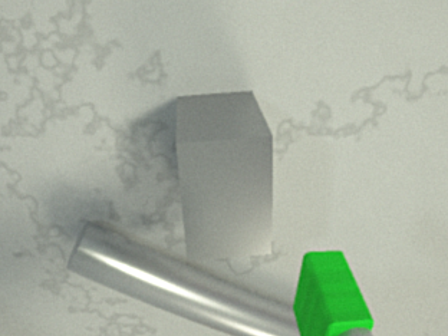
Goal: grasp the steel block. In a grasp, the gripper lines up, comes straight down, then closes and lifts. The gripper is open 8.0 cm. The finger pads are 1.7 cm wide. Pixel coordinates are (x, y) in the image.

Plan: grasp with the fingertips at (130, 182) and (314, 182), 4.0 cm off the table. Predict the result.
It's held firmly, and lifts cleanly.
